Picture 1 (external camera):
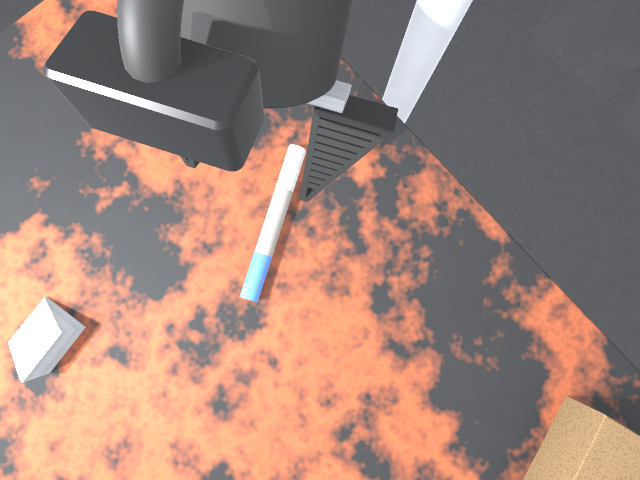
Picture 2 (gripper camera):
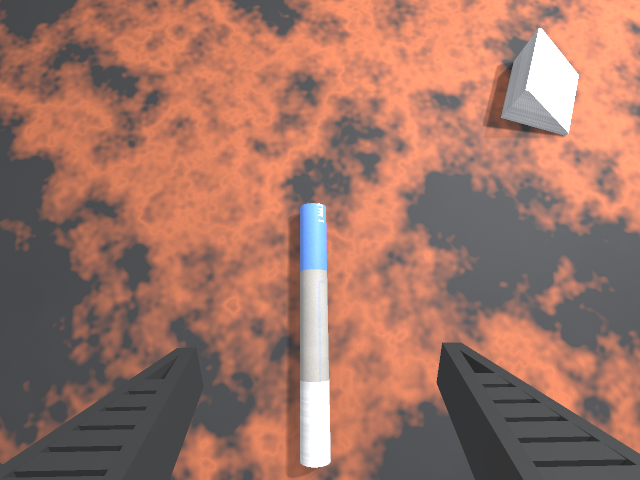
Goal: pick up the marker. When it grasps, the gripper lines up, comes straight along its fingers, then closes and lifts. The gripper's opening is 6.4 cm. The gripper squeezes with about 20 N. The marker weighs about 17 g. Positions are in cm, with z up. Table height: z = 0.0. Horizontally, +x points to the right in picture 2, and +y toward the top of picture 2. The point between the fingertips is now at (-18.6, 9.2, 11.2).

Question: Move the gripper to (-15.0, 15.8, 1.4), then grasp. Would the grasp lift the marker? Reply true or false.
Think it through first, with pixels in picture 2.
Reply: Open fingertips: (325, 228) and (433, 226)
Their height above the table: 1.4 cm
Way in: a finger hits the marker at (317, 242).
Answer: false

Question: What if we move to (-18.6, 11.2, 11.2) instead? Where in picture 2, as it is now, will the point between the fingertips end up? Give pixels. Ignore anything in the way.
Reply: (319, 291)

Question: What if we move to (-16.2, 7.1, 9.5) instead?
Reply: (400, 432)

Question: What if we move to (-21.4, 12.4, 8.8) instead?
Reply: (240, 263)

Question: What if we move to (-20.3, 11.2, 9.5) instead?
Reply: (266, 295)
